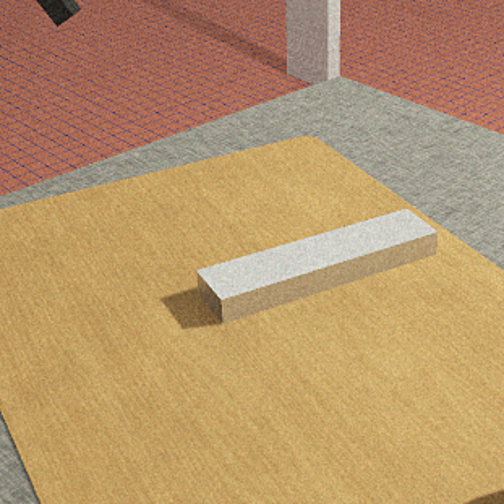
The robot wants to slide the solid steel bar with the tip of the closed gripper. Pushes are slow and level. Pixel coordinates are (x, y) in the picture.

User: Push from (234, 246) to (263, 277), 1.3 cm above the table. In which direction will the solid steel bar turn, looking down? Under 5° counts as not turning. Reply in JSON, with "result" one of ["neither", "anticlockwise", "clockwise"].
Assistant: {"result": "anticlockwise"}
